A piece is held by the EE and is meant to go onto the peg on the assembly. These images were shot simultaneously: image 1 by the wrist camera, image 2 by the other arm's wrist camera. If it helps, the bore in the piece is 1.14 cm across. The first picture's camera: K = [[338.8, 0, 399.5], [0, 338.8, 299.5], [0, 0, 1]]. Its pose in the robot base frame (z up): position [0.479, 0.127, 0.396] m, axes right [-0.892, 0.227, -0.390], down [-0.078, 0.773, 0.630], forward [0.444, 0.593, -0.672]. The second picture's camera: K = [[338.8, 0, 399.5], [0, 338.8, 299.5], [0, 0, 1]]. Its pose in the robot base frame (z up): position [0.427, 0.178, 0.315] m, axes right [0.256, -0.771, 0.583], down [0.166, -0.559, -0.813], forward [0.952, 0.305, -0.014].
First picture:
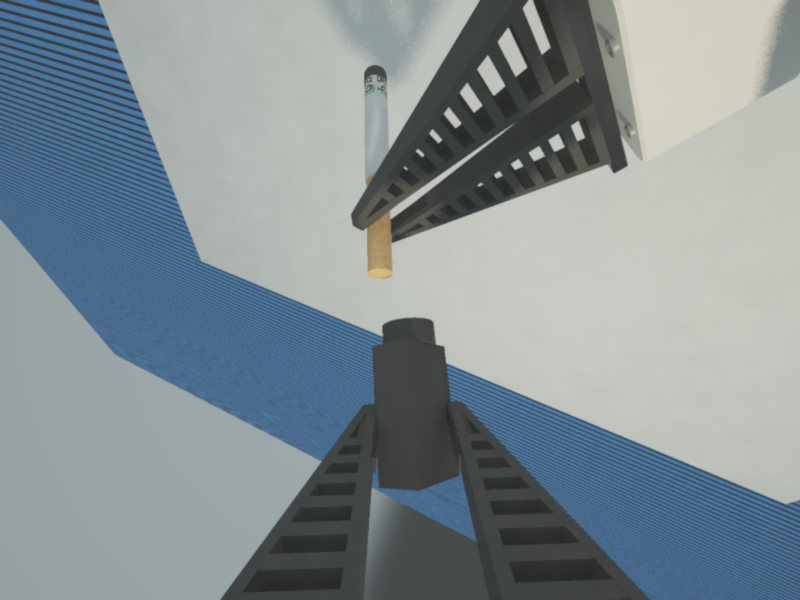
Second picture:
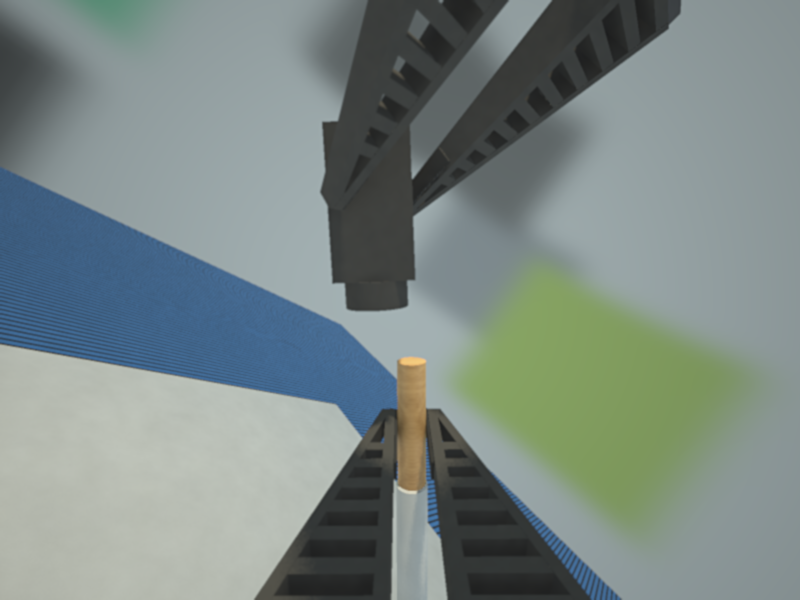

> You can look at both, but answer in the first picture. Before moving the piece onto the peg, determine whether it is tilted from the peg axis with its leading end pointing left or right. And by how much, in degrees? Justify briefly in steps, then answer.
Leading end at (407, 324)
50 mm back along its center line: (418, 455)
If it were straight, that would be at (414, 456)
The difference has a component of 4.3 px right
At about 2.73 px/mm, that's 4.3 / 2.73 = 1.6 mm
Its tail end leans asin(1.6 / 50) = 2° that way, so its leading end points left
So: 2° left

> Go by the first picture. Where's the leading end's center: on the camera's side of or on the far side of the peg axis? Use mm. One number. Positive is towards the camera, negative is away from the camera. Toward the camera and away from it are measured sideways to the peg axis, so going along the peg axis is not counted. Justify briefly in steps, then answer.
The first picture: leading end at (407, 324), peg at (380, 273)
The second picture: leading end at (377, 307), peg at (411, 361)
Let g be the gap along the axis, d the offset away from the first picture's camera, and s the offset to the right in the first picture
s ≈ 10.7 mm
In the first picture it looks 21.2 mm out along the axis: 0.91 g + 0.42 d - 0.02 s = 21.2
In the second picture it looks -11.7 mm across the axis (right is positive): -0.79 d - 0.61 s = -11.7
Solving: g = 20.5 mm, d = 6.5 mm
So: -6.5

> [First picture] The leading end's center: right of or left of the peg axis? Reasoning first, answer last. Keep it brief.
Leading end at (407, 324), peg at (380, 273)
Gap along the axis ≈ 20.5 mm
Pushed straight on, it lands at (405, 279)
Its miss has a component of 25.1 px right
Scale that way ≈ 2.34 px/mm
Offset = 25.1 / 2.34 = 10.7 mm
So: right

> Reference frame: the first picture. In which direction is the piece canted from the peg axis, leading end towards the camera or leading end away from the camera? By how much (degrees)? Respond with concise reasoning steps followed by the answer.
If it were straight, the piece would be seen about 74° from end-on
It's seen about 75° from end-on
Its tail end leans 75 - 74 = 1° away from the camera, so its leading end points towards the camera
So: 1° towards

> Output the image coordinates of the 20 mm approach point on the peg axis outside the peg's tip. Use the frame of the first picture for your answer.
(381, 319)

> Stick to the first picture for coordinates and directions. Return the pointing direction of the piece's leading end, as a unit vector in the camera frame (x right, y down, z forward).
[-0.07, -0.94, 0.33]

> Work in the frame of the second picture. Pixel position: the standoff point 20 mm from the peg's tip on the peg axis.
(411, 306)

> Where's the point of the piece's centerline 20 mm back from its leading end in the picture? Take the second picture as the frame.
(374, 248)

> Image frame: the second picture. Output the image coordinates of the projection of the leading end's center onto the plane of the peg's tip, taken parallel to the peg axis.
(378, 364)

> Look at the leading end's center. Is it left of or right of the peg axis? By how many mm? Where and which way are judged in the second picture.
12.0 mm left
